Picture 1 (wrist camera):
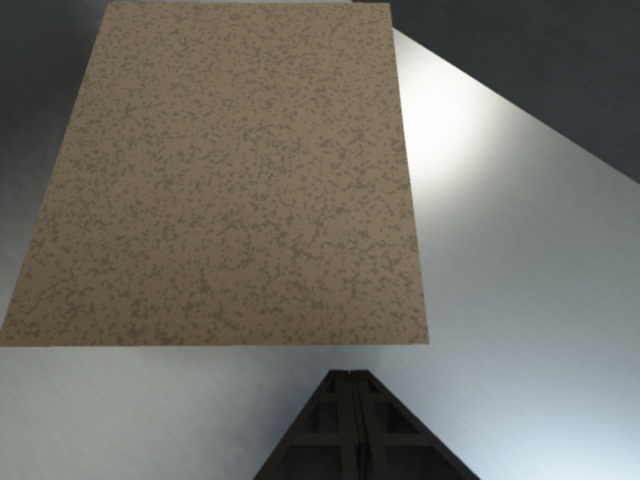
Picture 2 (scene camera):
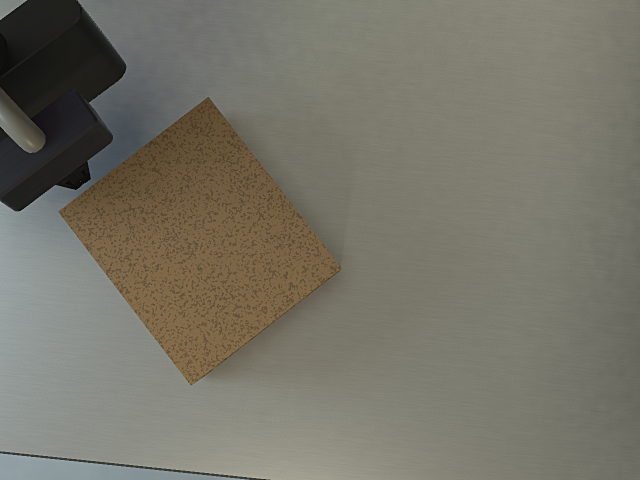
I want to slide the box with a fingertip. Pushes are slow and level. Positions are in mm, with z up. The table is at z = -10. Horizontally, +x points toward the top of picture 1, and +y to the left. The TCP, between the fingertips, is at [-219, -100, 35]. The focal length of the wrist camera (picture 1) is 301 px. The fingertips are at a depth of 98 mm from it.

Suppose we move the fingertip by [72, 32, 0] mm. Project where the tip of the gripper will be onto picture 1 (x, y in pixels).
[262, 190]

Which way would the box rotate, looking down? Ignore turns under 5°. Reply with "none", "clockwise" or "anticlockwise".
none

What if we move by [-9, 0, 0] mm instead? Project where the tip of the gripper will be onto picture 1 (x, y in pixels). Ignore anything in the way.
[349, 420]

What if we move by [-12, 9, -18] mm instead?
[319, 418]

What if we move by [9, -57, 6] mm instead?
[528, 361]

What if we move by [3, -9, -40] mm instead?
[358, 368]
